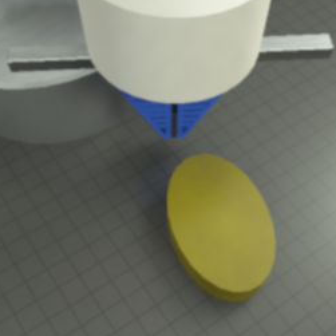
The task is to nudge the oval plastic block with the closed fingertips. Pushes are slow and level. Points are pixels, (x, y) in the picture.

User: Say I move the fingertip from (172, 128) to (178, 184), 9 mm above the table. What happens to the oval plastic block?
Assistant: It slides, and turns counterclockwise by about 10° (seen from above).
